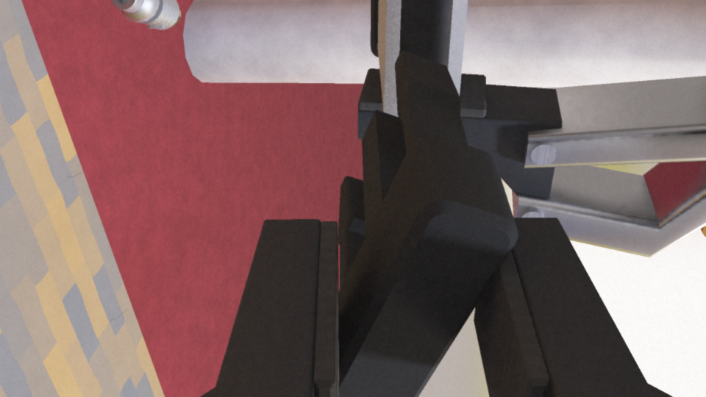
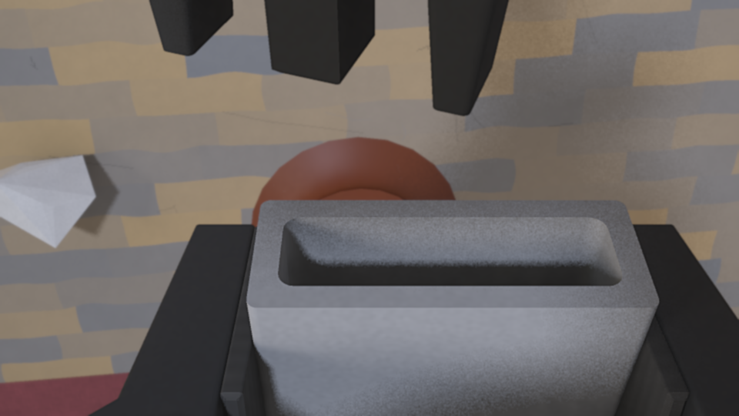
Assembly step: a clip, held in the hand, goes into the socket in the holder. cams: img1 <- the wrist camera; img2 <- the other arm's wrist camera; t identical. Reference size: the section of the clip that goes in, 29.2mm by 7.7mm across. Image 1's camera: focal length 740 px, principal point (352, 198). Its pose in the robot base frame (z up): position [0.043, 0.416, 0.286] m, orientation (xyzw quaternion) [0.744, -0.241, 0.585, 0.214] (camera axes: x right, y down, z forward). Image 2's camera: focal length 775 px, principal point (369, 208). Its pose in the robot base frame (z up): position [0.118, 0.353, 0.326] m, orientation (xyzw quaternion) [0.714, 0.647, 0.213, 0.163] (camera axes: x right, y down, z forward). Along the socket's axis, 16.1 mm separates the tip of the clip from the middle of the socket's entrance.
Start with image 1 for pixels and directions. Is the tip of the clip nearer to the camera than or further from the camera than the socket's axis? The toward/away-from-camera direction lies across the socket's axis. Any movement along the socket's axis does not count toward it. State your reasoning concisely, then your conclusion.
Image 1: tip at (391, 131), socket at (425, 28)
Image 2: tip at (325, 57), socket at (447, 250)
Let g be the gap along the axis, d the offset away from image 1's camera, and s the offset to the right in image 1
s ≈ -8.2 mm
In image 1 it looks 13.9 mm out along the axis: 0.37 g + 0.92 d + 0.08 s = 13.9
In image 2 it looks 14.6 mm out along the axis: 0.7 g - 0.24 d - 0.68 s = 14.6
Solving: g = 16.1 mm, d = 9.3 mm
Answer: further

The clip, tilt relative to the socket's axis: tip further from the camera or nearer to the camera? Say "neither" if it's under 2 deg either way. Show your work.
If it were straight, the clip would be seen about 29° from end-on
It's seen about 29° from end-on
Its rear end leans 29 - 29 = 0°
Answer: neither

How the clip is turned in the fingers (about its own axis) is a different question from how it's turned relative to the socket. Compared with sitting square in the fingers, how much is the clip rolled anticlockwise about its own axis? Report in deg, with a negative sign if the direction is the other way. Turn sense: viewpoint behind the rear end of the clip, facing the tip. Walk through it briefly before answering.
Across its tip, its midline runs from (368, 123) to (413, 138)
Square in the fingers, that would run from (366, 131) to (415, 130)
So it's rolled about 21° clockwise
Answer: -21

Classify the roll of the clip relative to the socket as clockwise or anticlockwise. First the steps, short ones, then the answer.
Across its tip, its midline runs from (368, 123) to (413, 138)
Matched to the socket, that would run from (366, 131) to (415, 130)
So it's rolled about 21° clockwise
Answer: clockwise
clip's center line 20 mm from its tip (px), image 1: (398, 203)
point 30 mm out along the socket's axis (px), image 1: (445, 111)
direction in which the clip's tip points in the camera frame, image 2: [0.00, 0.73, 0.68]
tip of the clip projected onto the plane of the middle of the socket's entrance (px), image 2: (331, 202)
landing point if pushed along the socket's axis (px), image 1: (386, 86)

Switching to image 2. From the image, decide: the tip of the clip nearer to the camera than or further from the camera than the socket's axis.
further
